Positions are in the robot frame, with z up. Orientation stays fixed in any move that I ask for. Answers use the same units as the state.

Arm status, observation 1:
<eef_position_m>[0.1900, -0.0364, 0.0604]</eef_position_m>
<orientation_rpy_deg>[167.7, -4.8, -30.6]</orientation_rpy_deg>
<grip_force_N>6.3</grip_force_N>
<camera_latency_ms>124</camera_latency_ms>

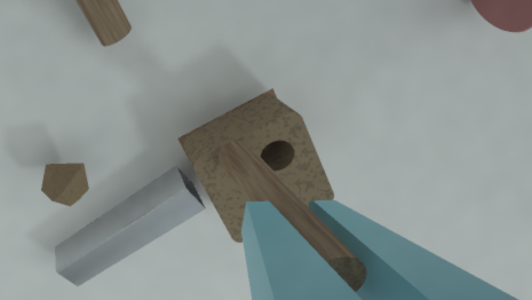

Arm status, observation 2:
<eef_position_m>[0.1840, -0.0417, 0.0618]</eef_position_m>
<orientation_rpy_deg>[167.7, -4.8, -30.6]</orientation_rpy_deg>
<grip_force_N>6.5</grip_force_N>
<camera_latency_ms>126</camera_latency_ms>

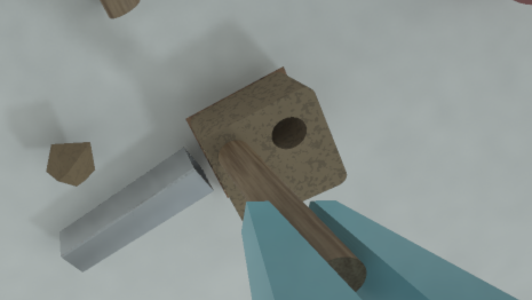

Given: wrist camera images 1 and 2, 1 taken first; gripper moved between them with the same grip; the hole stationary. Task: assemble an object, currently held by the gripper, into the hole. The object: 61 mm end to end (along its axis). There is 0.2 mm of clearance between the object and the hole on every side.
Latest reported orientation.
[167.7, -4.8, -30.6]

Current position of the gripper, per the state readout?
[0.1840, -0.0417, 0.0618]

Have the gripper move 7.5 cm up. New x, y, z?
[0.1840, -0.0417, 0.1368]
